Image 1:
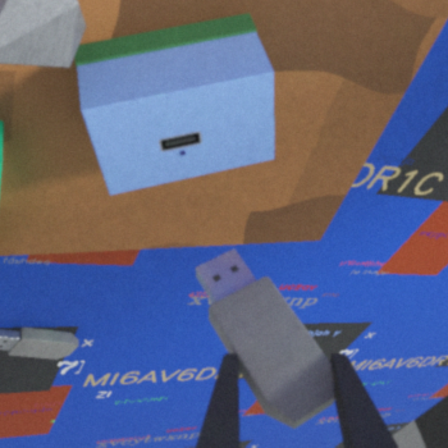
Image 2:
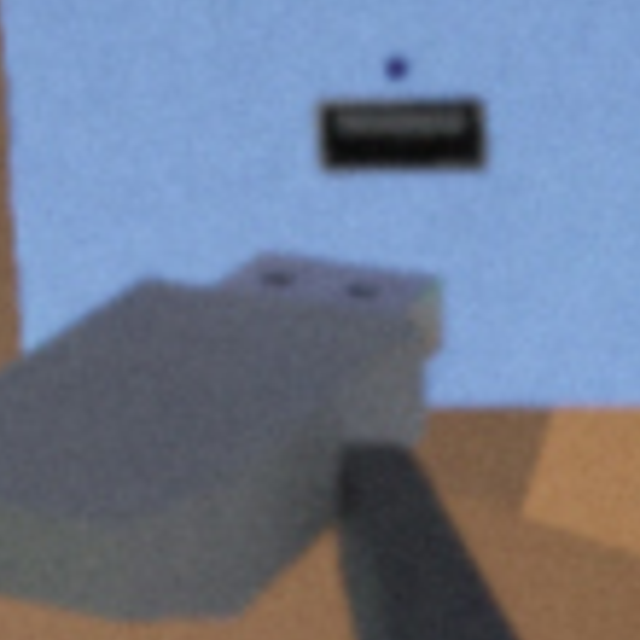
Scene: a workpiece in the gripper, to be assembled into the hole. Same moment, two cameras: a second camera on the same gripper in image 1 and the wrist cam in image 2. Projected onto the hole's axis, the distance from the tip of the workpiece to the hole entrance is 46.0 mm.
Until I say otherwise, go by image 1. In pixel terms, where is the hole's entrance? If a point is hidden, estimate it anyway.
[180, 141]
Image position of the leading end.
[215, 262]
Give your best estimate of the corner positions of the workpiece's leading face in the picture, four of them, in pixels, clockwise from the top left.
[194, 267], [234, 247], [234, 257], [195, 276]
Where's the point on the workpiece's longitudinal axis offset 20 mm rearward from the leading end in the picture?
[254, 322]
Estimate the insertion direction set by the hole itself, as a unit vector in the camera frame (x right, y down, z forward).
[-0.24, -0.70, 0.67]
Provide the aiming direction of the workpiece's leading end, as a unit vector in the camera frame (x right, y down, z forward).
[-0.51, -0.61, 0.61]
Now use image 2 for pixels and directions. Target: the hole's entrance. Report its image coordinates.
[400, 135]
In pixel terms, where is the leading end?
[352, 297]
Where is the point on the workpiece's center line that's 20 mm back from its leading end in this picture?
[227, 395]
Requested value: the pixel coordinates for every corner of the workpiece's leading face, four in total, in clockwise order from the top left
[261, 247], [447, 274], [447, 349], [261, 319]
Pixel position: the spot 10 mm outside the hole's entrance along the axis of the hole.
[395, 165]
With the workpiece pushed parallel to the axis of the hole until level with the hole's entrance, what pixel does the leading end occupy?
[384, 132]
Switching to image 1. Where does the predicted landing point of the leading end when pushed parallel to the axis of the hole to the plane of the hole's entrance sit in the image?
[184, 141]
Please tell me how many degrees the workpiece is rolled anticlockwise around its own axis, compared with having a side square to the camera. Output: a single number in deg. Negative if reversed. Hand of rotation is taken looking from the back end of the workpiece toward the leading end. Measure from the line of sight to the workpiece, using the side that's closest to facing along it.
-16.8
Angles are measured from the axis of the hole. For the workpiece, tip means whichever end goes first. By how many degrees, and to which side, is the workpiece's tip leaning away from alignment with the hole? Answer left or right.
16.8 degrees, left
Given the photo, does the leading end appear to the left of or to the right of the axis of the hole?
right
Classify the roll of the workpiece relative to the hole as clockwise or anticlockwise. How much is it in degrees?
clockwise, 3.8 degrees
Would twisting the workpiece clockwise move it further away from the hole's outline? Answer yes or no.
Yes
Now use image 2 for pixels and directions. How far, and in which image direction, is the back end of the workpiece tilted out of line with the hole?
16.7° to the left
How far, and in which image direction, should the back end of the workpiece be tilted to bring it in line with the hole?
16.7° to the right
